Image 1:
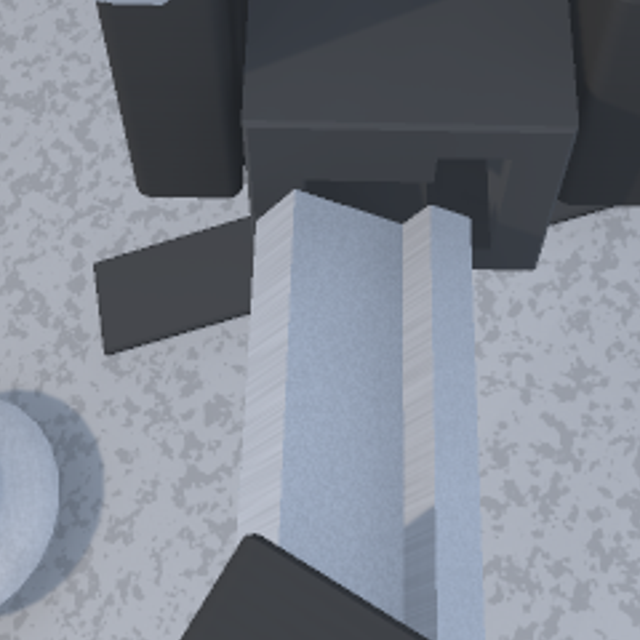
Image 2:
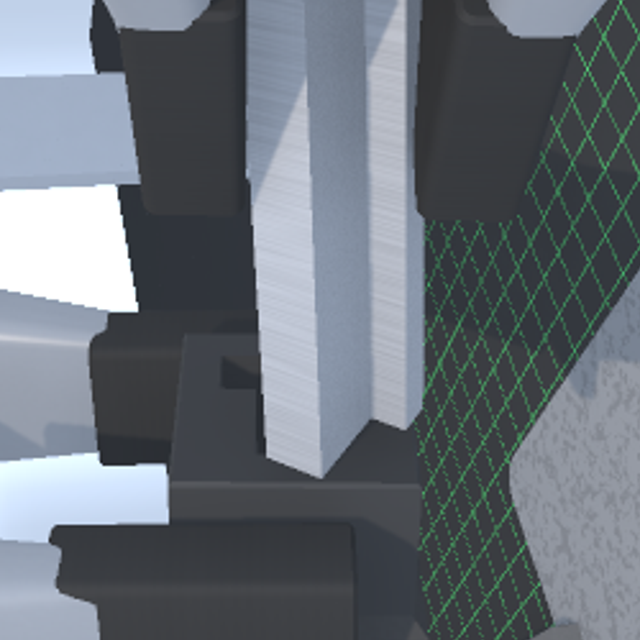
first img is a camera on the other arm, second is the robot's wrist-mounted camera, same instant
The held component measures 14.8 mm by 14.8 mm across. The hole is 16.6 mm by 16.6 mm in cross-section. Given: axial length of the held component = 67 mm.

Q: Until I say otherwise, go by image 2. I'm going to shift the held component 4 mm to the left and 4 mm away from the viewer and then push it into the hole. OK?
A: Not yet. Swing the held component's back end 2.5° to the right, pivoting on its tip. Roll it 31.1° anticlockwise, as seen from its back end. Then make that move, and guide it straight in.
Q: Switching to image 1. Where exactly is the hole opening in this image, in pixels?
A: (402, 205)
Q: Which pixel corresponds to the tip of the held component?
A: (349, 229)
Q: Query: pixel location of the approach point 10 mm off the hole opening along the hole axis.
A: (403, 316)
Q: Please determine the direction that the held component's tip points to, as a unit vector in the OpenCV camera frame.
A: [0.02, -0.82, 0.57]
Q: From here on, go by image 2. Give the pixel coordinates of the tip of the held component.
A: (329, 425)
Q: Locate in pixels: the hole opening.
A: (293, 402)
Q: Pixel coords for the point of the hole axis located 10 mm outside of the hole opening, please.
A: (294, 328)
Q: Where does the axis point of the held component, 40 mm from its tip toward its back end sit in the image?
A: (318, 90)
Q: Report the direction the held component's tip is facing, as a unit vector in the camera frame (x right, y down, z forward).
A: [0.05, 0.89, 0.46]
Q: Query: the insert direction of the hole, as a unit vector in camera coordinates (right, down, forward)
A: [0.01, 0.89, 0.45]
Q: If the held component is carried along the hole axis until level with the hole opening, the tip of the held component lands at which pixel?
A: (329, 429)
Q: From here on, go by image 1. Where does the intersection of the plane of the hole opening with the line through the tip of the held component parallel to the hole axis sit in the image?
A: (349, 224)
